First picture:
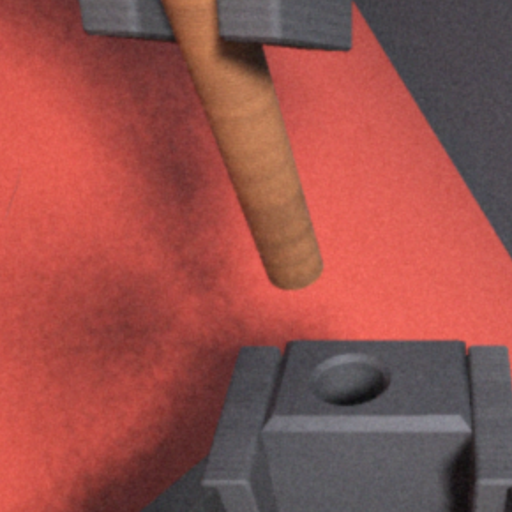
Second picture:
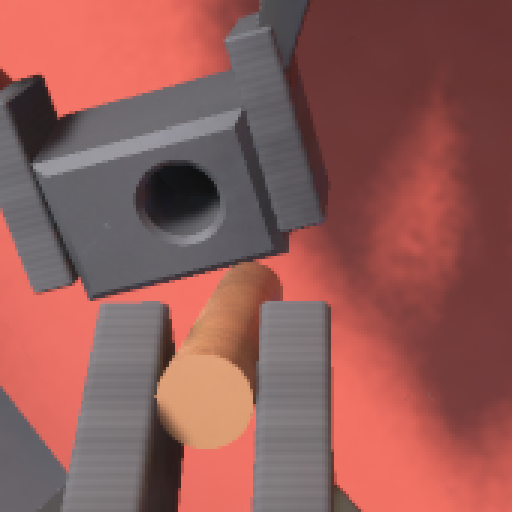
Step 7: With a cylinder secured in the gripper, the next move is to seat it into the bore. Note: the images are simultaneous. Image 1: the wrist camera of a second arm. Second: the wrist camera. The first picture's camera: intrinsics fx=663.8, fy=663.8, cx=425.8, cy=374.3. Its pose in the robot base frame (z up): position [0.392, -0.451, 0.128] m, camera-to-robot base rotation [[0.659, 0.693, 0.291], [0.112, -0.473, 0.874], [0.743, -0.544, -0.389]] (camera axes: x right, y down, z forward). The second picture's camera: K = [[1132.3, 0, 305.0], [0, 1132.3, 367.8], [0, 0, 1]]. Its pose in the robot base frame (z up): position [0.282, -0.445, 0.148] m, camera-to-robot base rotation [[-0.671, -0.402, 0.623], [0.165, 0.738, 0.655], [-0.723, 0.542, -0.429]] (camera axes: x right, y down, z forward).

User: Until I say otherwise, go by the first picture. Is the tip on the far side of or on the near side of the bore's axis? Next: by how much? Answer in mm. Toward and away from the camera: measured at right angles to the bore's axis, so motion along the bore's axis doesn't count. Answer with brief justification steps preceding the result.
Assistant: The first picture: tip at (295, 269), bore at (350, 378)
The second picture: tip at (250, 294), bore at (180, 203)
Let g be the gap along the axis, d the offset away from the first picture's camera, and s the offset to the right in the first picture
s ≈ -7.0 mm
In the first picture it looks 19.9 mm out along the axis: 0.78 g + 0.63 d + 0.02 s = 19.9
In the second picture it looks 13.8 mm across the axis (right is positive): 0.71 d - 0.71 s = 13.8
Solving: g = 15.6 mm, d = 12.4 mm
Answer: 12.4 mm to the far side
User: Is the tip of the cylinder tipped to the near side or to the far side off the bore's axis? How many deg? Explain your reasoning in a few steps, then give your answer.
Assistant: If it were straight, the cylinder would be seen about 61° from end-on
It's seen about 46° from end-on
Its back end leans 61 - 46 = 15° to the near side, so its tip points to the far side
Answer: 15 degrees to the far side
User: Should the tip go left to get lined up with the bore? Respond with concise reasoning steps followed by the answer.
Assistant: Tip at (295, 269), bore at (350, 378)
Gap along the axis ≈ 15.8 mm
Pushed straight in, it lands at (306, 342)
Its miss has a component of 38.7 px left
Scale that way ≈ 5.52 px/mm
Offset = 38.7 / 5.52 = 7.0 mm
Answer: no
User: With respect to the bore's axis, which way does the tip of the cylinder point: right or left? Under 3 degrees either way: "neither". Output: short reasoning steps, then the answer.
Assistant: Tip at (295, 269)
30 mm back along its center line: (245, 116)
If it were straight, that would be at (268, 89)
The difference has a component of 24.7 px left
At about 7.19 px/mm, that's 24.7 / 7.19 = 3.4 mm
Its back end leans asin(3.4 / 30) = 7° that way, so its tip points right
Answer: right
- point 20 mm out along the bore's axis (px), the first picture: (339, 280)
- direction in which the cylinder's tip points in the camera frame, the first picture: [0.07, 0.57, 0.82]
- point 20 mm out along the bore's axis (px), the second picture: (164, 258)
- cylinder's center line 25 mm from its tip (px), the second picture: (234, 331)
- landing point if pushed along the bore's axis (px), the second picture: (256, 249)
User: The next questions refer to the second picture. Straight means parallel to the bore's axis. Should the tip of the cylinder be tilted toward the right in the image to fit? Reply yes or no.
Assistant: no
